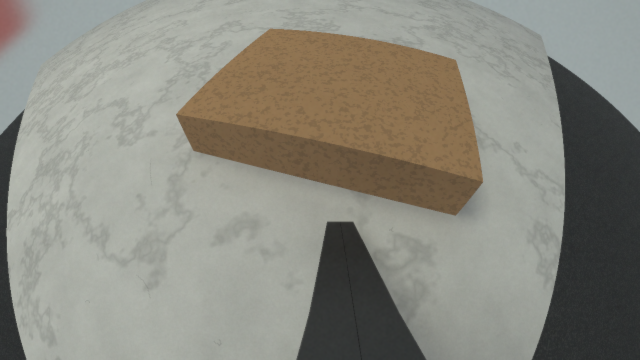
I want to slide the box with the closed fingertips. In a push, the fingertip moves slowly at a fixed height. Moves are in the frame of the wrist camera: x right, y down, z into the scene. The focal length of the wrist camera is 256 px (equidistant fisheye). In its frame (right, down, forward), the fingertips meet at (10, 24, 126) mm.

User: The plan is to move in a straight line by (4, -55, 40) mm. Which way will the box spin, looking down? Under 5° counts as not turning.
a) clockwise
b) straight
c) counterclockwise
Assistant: b
